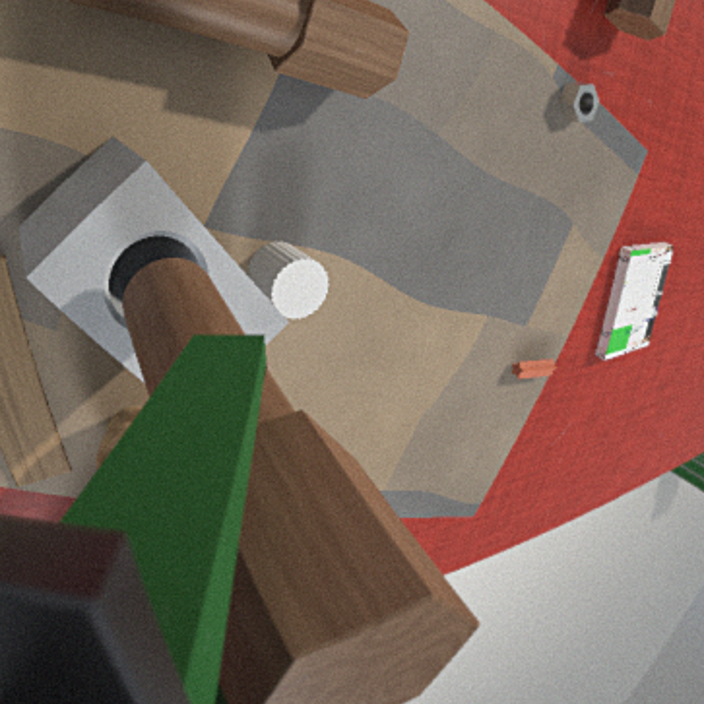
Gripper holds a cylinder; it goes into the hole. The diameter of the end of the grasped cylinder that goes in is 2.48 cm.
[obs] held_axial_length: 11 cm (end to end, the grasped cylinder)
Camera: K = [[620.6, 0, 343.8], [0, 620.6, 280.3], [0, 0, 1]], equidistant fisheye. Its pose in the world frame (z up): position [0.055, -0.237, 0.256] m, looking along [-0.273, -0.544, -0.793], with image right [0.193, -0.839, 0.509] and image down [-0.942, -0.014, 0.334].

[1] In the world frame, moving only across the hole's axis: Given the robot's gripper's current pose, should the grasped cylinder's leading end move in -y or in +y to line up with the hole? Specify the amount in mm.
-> 0.0 mm

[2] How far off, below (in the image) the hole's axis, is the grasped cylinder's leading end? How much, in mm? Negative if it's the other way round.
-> 0.2

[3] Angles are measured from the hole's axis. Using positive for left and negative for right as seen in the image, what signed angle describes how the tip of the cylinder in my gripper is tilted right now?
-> -5°

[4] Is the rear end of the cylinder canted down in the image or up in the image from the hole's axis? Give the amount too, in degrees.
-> down, 4°

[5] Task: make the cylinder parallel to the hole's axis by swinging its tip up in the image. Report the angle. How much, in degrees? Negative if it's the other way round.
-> -4

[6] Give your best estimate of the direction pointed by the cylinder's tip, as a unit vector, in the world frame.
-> [0.09, -0.06, -0.99]

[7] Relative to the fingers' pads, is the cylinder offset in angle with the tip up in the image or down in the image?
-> up

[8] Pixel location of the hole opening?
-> [157, 284]

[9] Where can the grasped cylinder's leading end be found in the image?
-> [169, 302]

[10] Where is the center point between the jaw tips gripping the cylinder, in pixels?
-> [242, 434]

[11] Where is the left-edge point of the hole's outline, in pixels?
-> [110, 294]

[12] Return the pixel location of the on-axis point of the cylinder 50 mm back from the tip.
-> [223, 418]

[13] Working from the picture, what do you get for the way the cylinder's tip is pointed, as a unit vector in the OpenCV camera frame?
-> [-0.44, -0.42, 0.80]

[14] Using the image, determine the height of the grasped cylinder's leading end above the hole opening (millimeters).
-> 12.8 mm

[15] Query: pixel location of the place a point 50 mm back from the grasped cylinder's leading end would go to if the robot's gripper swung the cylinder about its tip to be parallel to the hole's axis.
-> [241, 397]

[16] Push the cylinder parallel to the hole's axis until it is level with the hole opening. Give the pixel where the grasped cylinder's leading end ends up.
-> [157, 285]

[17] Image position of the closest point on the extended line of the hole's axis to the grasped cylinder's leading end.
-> [169, 301]
